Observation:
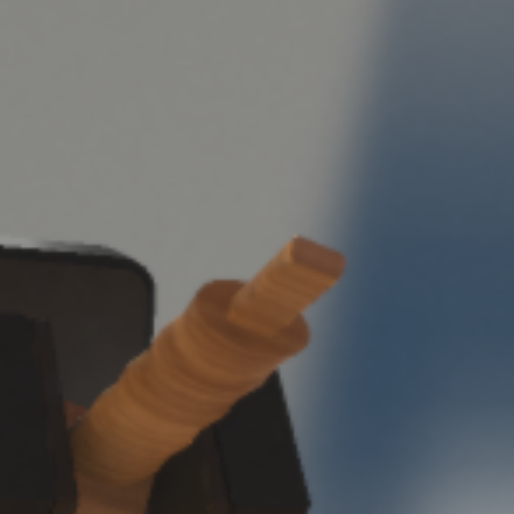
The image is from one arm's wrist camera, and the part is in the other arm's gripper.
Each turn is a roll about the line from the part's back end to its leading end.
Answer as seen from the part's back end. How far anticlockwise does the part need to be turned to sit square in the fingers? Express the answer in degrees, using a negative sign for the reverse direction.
-18.3
